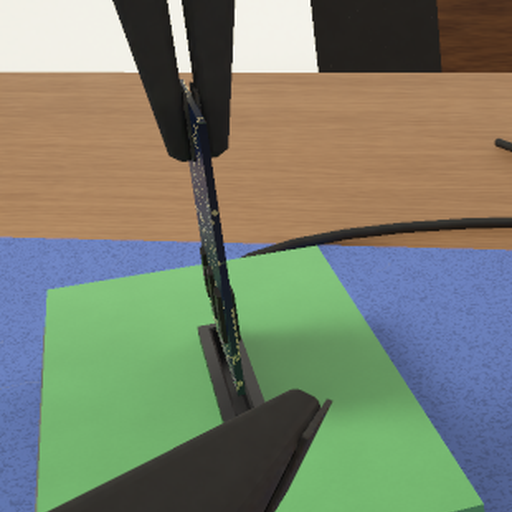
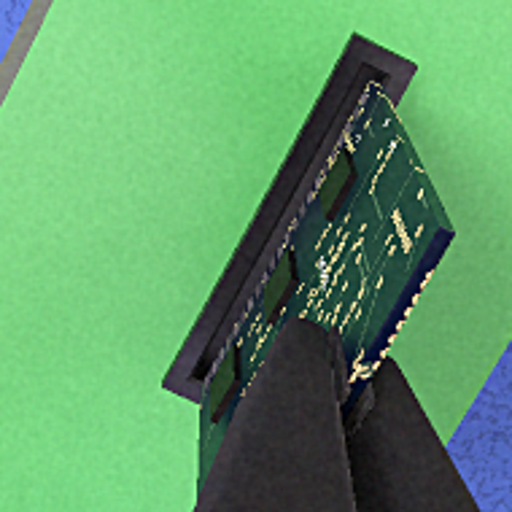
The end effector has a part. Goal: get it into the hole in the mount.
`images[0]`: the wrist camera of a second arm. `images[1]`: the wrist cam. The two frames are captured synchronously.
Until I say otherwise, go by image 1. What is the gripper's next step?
It's lined up and straight, so guide it straight in.
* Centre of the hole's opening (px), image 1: [230, 366]
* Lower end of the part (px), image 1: [227, 352]
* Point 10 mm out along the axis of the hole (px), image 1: [224, 326]
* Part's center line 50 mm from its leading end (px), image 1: [195, 135]
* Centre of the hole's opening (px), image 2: [286, 233]
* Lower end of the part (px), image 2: [289, 240]
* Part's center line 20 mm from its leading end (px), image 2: [297, 297]
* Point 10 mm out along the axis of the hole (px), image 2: [290, 260]
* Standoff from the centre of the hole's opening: 3.4 mm
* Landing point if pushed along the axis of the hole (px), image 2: [288, 231]
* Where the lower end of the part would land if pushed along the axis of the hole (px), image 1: [230, 366]
